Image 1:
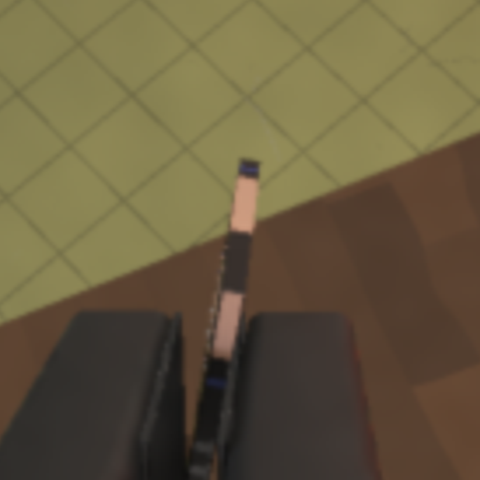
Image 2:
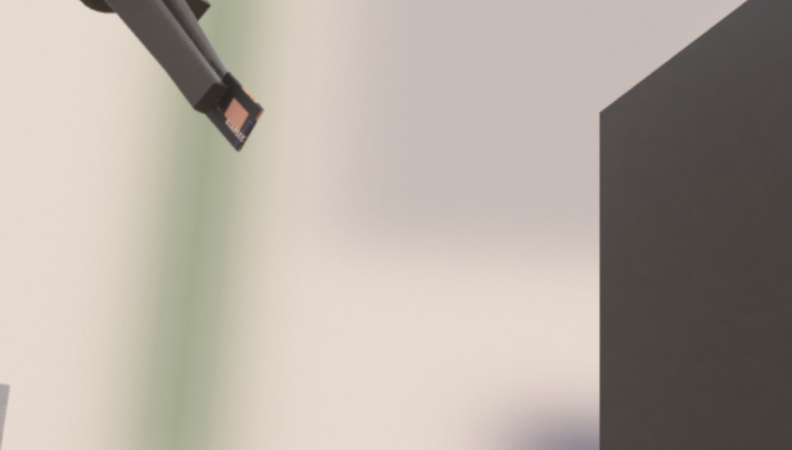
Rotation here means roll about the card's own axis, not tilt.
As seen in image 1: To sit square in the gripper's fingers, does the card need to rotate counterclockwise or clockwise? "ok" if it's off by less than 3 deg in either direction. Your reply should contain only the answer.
Counterclockwise

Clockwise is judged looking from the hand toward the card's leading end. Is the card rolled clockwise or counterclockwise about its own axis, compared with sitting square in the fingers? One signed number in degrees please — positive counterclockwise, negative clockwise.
-11

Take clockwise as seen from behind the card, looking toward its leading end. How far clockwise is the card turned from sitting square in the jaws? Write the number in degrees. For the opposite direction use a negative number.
11
